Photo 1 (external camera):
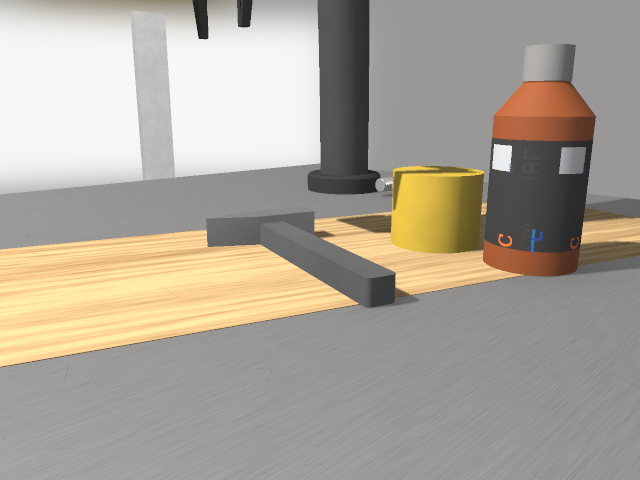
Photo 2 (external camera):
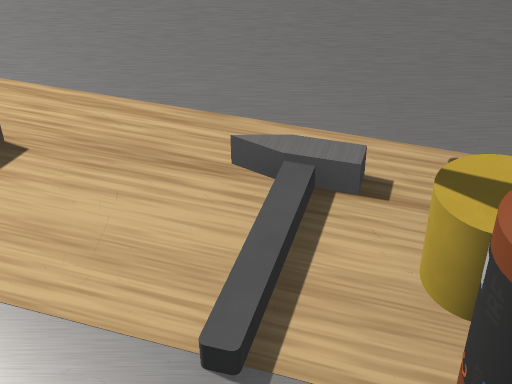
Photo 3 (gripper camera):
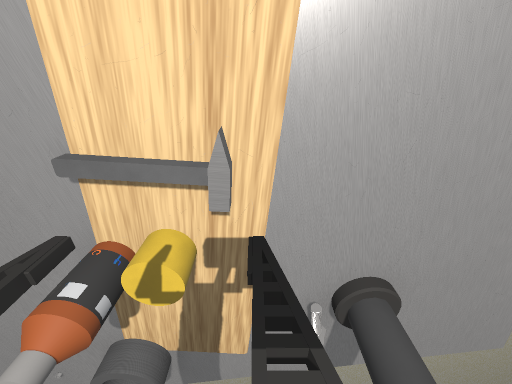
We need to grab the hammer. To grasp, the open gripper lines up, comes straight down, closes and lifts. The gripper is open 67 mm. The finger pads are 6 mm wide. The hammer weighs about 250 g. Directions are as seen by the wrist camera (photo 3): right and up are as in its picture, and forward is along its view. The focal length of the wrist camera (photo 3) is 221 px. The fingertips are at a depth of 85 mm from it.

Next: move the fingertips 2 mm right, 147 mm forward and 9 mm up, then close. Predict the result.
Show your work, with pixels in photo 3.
Open fingertips: [191, 201] and [255, 201]
Their height above the table: 12 mm
Way in: clear.
The fingers overlap it by 9 mm from their tips.
Width at the pads: 20 mm
Once gripped, the pads press on it head-on.
Weight: about 250 g
Center of mass: [211, 177], 28 mm horizontally from the middle of where it's gripped
The pads can hold that.
Answer: It's held firmly, and lifts cleanly.

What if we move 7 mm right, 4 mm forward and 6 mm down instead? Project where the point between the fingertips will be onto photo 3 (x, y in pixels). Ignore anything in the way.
[182, 254]

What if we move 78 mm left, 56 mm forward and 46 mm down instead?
[77, 294]

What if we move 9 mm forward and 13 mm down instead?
[170, 268]

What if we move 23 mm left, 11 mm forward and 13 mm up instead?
[119, 205]
